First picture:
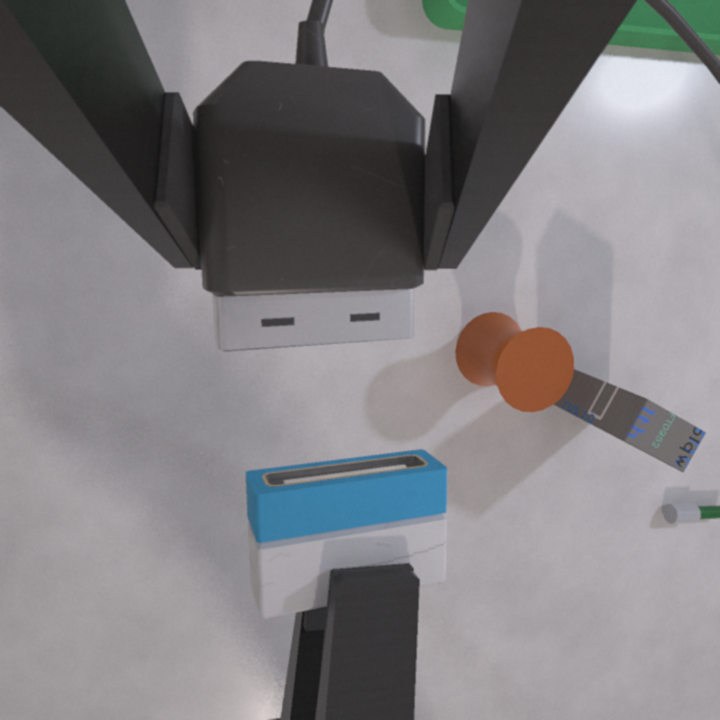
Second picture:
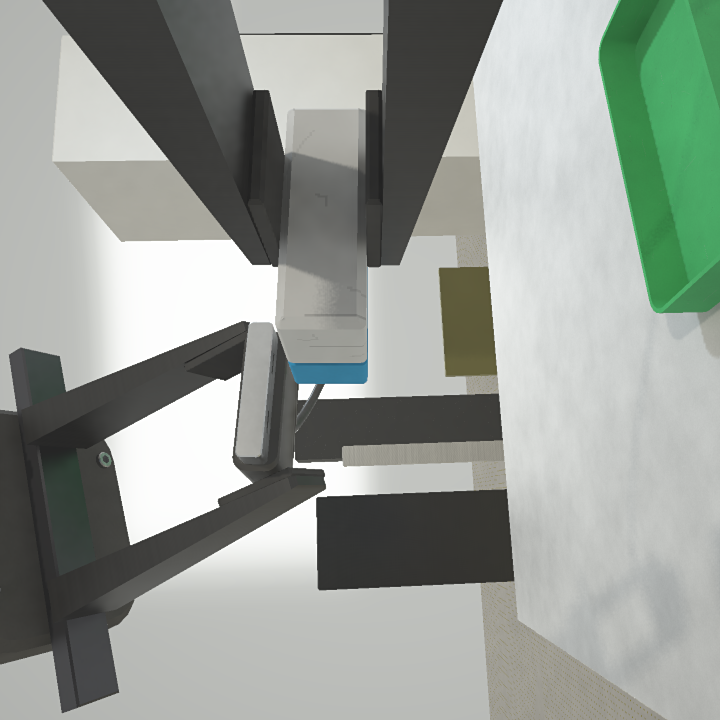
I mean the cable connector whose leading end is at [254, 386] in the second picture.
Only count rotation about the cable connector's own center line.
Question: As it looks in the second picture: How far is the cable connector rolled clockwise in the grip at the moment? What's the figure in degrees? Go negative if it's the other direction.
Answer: 20
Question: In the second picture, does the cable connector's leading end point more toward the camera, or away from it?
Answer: toward
